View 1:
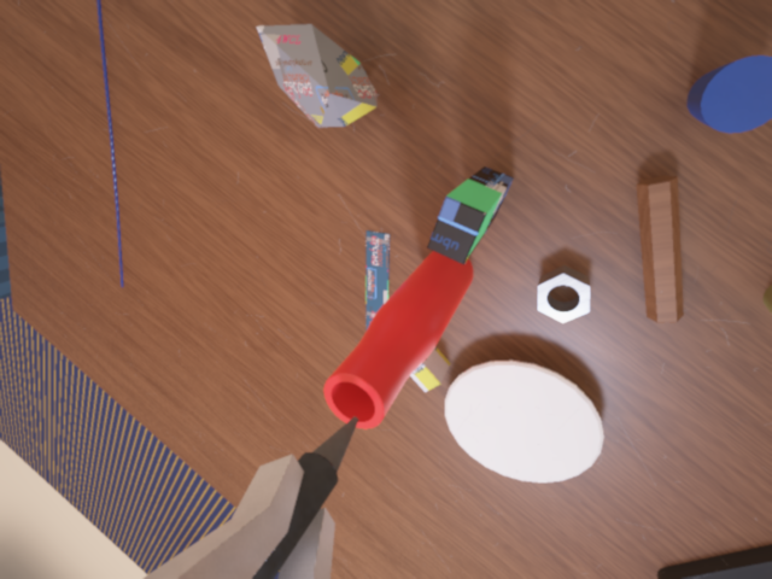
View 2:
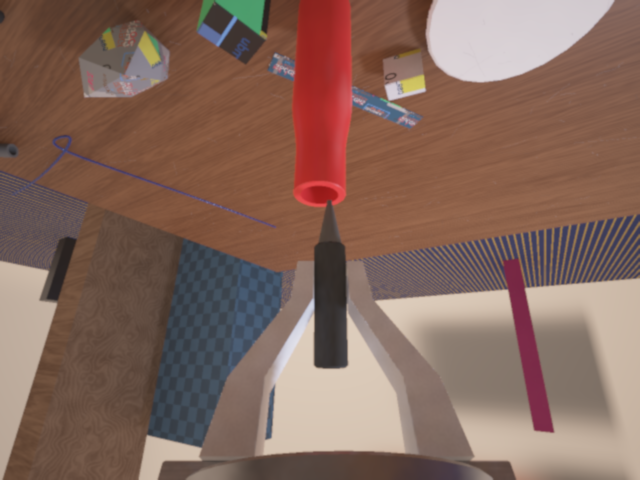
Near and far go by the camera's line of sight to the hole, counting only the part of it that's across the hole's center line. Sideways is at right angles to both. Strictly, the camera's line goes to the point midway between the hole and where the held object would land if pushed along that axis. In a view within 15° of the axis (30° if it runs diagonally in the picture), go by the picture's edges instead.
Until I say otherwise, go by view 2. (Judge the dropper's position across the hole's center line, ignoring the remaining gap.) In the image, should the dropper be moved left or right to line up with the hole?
Left
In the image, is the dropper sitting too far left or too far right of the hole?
Right
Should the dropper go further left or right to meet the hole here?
left
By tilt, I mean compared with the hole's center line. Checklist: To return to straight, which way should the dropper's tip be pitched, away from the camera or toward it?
The tip should be pitched 4° away from the camera.
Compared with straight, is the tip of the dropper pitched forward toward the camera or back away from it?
The tip is pitched forward toward the camera.
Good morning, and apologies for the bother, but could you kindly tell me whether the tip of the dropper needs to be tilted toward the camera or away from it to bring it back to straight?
Away
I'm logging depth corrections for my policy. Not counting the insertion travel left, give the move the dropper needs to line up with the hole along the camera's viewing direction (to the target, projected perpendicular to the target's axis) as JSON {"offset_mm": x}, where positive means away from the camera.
{"offset_mm": 1}
